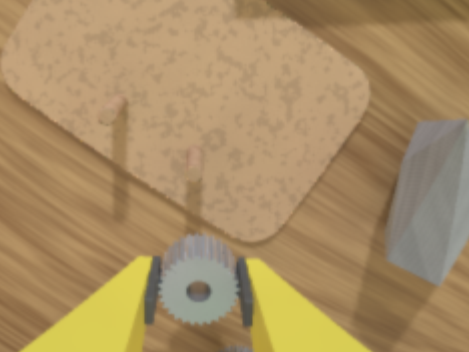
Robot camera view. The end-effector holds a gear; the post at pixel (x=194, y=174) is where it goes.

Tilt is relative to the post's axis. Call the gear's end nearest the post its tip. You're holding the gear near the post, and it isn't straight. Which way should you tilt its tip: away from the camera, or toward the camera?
toward
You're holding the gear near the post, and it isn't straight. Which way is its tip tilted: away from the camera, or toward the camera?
away
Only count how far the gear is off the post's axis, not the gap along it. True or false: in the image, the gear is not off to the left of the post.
True
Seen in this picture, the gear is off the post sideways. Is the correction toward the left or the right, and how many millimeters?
Toward the left, 2.1 mm
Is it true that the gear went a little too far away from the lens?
Yes
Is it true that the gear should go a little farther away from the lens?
No
